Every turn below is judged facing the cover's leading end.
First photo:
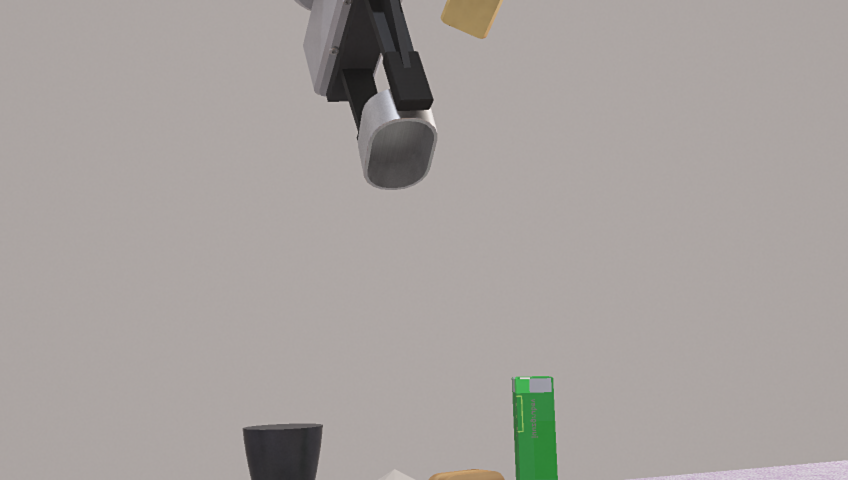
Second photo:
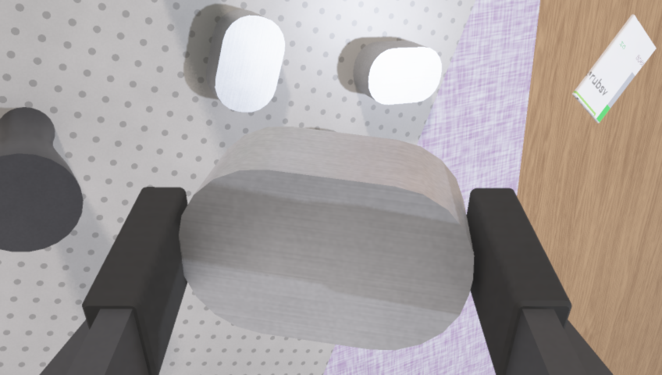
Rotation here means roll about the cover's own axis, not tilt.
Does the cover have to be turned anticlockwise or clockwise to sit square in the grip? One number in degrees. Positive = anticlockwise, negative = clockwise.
-5
